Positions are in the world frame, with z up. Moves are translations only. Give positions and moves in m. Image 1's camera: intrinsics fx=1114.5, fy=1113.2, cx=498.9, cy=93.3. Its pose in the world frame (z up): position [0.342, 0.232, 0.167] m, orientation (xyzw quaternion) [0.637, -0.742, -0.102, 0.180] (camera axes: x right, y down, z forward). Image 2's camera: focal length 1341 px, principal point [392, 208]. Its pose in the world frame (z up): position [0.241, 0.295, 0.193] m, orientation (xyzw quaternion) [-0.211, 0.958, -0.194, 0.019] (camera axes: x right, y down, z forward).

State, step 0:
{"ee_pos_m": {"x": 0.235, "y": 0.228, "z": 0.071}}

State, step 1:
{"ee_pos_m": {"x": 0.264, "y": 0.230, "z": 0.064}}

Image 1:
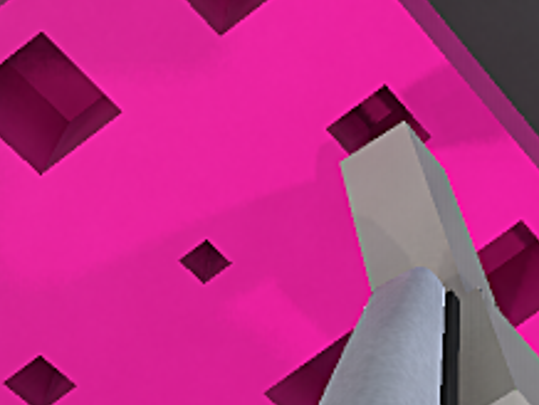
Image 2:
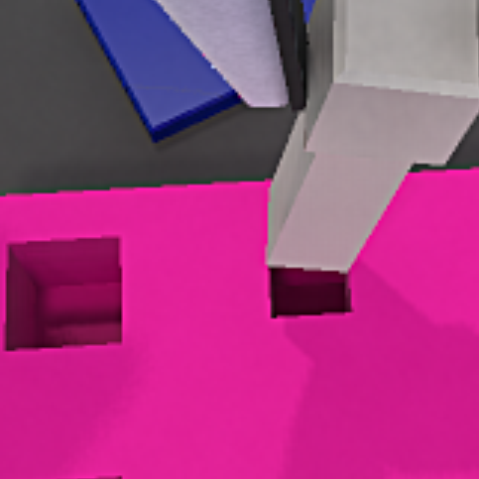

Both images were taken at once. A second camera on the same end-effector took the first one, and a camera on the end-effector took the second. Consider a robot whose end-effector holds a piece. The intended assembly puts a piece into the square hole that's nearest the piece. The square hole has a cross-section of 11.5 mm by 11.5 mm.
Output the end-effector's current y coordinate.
0.230 m
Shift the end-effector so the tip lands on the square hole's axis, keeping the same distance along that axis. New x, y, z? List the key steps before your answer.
Now at {"x": 0.264, "y": 0.230, "z": 0.064}
Move by {"x": -0.001, "y": 0.002, "z": 0.000}
x: 0.264 - 0.001 = 0.263
y: 0.230 + 0.002 = 0.232
z: 0.064 + 0.000 = 0.064
=> {"x": 0.263, "y": 0.232, "z": 0.064}
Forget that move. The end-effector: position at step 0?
{"x": 0.235, "y": 0.228, "z": 0.071}
